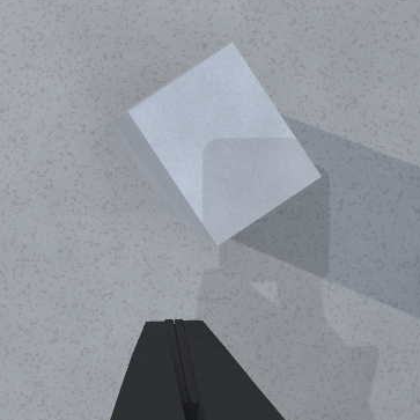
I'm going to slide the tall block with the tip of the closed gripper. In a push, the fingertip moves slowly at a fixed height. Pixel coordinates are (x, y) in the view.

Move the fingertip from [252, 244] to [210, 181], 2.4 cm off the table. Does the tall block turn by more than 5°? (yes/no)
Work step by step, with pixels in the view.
In the view, it goes mostly up.
The center of mass is at [194, 144]. Projected to the push's height, it's at [183, 144].
The push's line passes through the center of mass.
Pushing up, through the center of mass, slides it with almost no turn.
Answer: no
